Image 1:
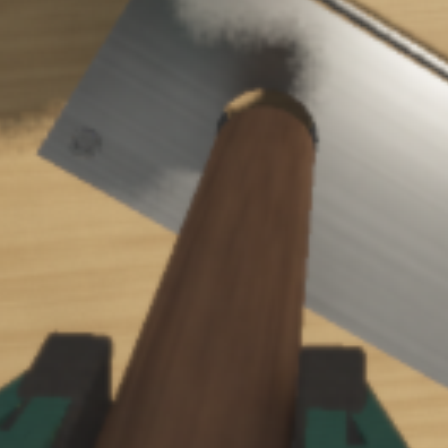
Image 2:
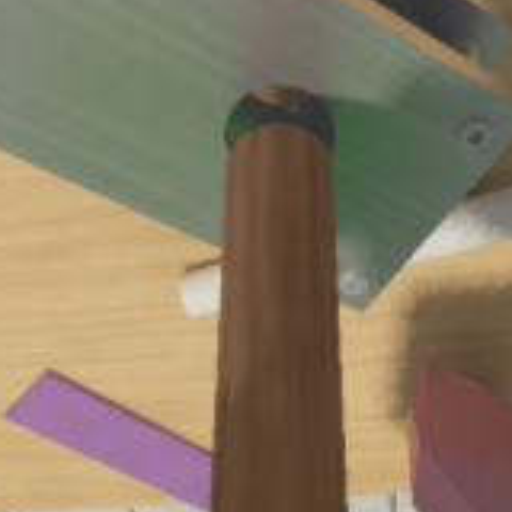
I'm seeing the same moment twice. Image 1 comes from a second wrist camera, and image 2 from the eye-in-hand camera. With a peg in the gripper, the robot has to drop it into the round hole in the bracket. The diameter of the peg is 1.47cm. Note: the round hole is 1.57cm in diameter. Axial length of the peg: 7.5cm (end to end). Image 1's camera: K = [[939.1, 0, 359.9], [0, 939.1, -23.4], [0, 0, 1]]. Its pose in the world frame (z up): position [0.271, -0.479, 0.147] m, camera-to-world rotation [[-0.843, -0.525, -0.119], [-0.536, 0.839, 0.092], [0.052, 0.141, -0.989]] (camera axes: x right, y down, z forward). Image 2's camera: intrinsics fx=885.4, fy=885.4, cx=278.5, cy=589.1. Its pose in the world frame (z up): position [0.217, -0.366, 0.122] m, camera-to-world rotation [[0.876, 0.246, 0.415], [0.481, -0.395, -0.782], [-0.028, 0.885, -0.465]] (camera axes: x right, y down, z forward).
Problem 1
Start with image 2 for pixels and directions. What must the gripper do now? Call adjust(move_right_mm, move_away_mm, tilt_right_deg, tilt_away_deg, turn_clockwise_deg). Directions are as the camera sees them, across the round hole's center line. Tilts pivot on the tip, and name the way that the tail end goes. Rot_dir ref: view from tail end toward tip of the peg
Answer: adjust(0.0, 0.0, -2, 1, 0)
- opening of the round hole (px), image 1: (266, 139)
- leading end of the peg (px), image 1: (264, 156)
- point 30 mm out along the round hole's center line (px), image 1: (254, 218)
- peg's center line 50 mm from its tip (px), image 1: (220, 347)
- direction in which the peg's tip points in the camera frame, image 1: [-0.02, -0.16, 0.99]
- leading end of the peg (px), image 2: (279, 174)
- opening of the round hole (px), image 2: (280, 138)
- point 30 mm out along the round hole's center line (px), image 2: (273, 295)
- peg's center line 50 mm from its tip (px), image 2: (279, 472)
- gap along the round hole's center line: 7.5 mm
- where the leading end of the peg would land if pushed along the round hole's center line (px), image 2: (280, 138)
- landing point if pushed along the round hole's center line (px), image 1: (266, 139)
